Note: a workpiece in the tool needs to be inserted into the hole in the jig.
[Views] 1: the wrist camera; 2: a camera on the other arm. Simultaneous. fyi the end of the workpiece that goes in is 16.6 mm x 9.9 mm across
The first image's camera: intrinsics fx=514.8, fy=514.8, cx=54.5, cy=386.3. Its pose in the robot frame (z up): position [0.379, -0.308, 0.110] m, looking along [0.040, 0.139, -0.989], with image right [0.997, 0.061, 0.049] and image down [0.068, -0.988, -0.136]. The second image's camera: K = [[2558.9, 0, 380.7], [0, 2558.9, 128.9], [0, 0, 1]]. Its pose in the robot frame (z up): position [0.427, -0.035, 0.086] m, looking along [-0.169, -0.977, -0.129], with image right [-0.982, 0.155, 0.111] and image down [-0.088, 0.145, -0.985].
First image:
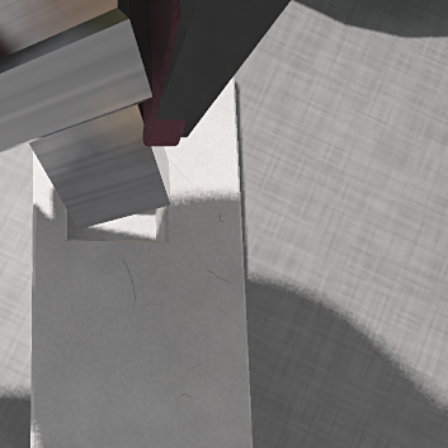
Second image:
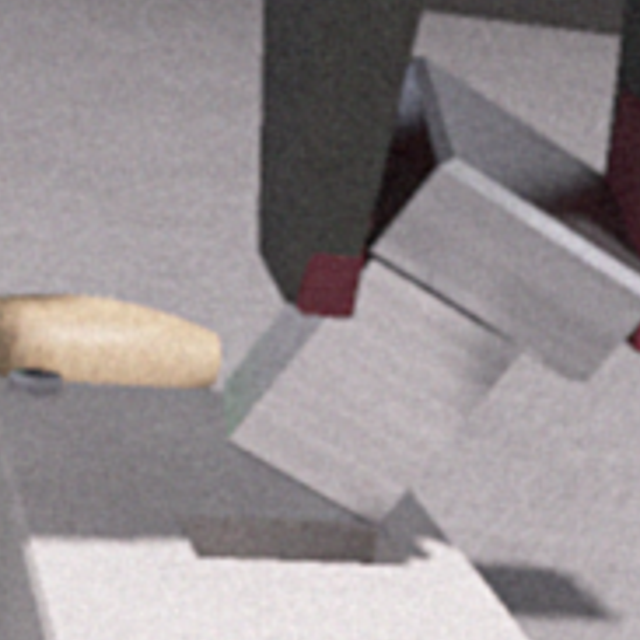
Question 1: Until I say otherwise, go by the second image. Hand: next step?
Swing the workpiece's top 30° left and 12° away from the camera, pivoting on its tip. Shift the workpiece 1.8 mm towards the camera. Then slide it straight in.
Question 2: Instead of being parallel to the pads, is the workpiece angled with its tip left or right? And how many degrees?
24° left
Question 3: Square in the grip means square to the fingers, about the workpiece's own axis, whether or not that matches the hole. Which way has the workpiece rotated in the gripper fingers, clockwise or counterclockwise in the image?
Clockwise
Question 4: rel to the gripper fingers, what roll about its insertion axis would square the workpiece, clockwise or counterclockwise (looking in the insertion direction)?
counterclockwise
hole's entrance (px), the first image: [116, 208]
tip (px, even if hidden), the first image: [124, 198]
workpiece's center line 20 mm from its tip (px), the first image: [82, 102]
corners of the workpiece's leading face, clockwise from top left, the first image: [84, 191], [166, 167], [168, 205], [82, 228]
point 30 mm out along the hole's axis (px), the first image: [153, 101]
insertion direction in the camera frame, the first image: [-0.05, 0.14, 0.99]
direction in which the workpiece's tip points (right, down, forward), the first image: [0.41, 0.40, 0.82]
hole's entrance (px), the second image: [291, 540]
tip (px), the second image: [295, 457]
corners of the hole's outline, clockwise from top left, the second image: [180, 515], [377, 524], [406, 565], [199, 556]
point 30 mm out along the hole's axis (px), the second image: [327, 218]
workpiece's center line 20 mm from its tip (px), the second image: [426, 298]
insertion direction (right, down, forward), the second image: [-0.11, 0.99, 0.13]
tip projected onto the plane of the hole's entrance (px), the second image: [287, 534]
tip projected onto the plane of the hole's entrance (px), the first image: [117, 217]
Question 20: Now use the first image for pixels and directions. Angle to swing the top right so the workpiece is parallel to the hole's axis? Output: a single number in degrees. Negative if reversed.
32
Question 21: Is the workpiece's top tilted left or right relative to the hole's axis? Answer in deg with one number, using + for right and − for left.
-32
